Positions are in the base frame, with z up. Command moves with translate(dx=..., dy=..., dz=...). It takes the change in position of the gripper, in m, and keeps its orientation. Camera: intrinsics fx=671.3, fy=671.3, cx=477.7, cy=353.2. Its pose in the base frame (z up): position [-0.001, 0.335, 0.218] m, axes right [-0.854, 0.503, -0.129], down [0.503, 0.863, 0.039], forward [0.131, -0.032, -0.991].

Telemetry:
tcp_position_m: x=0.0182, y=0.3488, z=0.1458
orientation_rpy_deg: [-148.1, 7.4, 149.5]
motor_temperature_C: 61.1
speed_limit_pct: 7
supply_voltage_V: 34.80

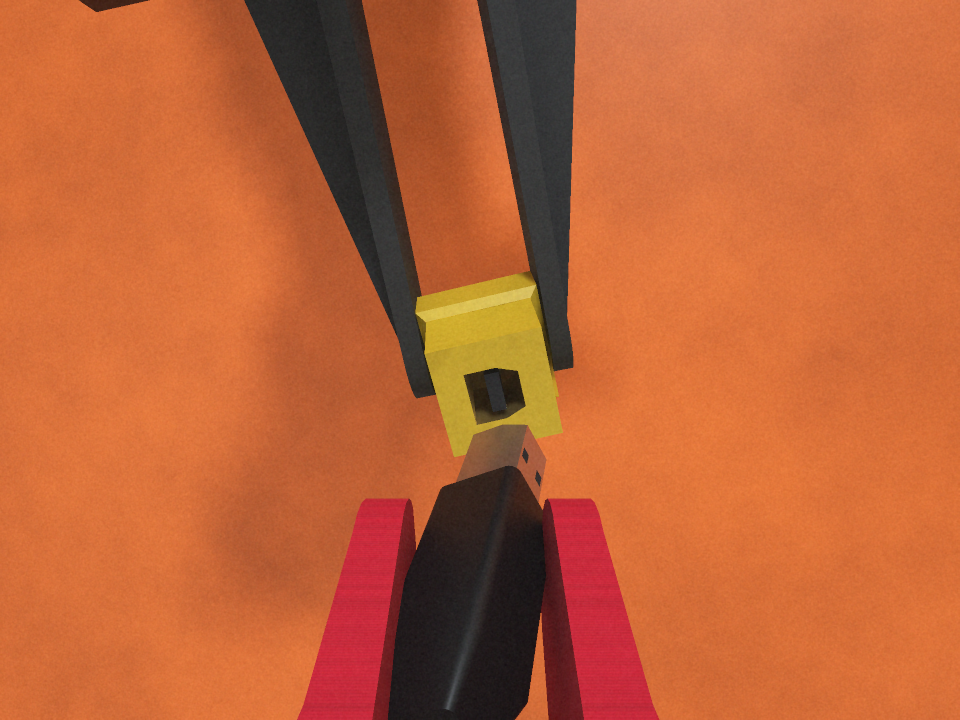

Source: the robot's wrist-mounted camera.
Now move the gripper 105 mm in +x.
translate(dx=0.1050, dy=0.0000, dz=0.0000)

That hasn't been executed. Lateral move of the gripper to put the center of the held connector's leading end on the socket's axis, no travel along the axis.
translate(dx=0.0004, dy=-0.0012, dz=0.0005)
